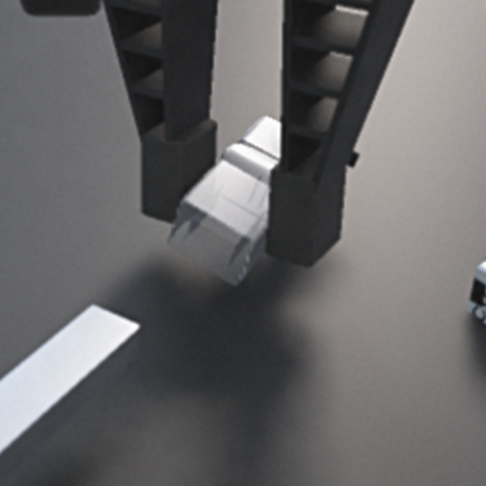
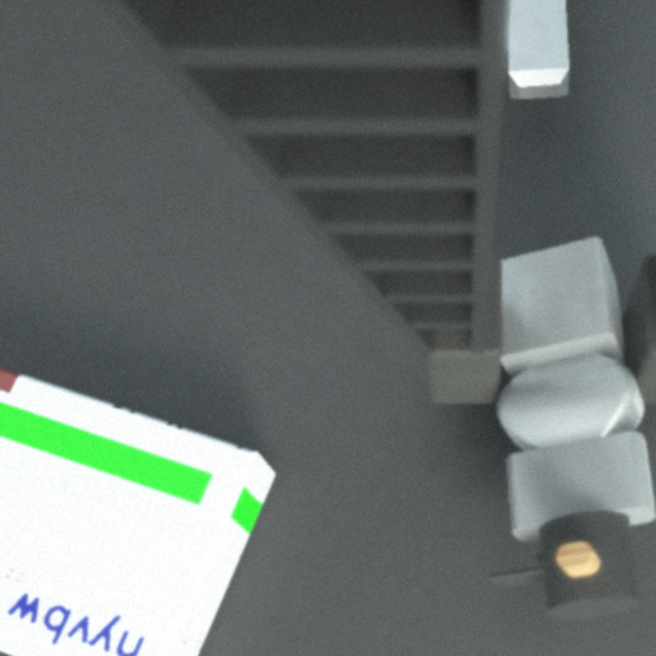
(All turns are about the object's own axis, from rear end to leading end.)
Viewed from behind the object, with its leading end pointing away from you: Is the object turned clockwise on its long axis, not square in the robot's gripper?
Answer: No
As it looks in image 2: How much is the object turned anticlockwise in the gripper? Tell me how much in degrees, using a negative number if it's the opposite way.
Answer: +19.2
